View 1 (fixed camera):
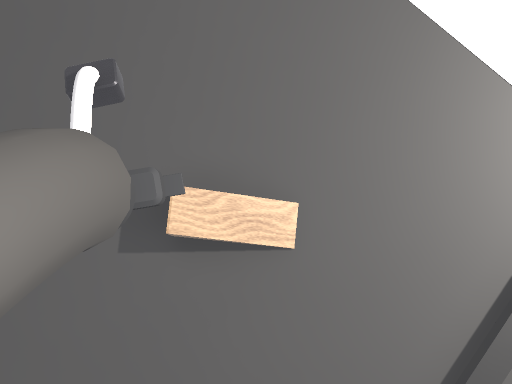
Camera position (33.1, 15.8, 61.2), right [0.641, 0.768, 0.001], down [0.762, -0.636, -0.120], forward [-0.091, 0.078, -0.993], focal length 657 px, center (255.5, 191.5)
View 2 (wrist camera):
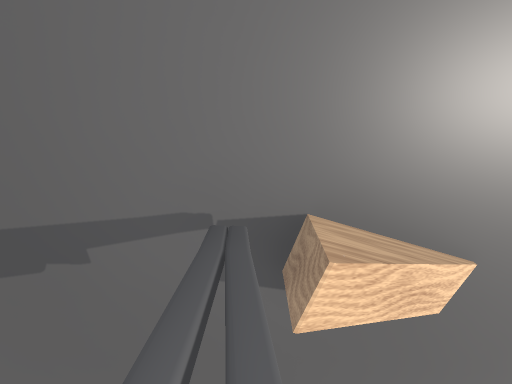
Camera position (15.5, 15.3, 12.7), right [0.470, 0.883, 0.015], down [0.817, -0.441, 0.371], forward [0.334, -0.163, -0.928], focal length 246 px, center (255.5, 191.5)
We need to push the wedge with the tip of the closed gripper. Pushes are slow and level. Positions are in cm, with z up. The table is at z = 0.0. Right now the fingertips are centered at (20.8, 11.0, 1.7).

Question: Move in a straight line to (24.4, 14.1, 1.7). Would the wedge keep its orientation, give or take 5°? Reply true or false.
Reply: true
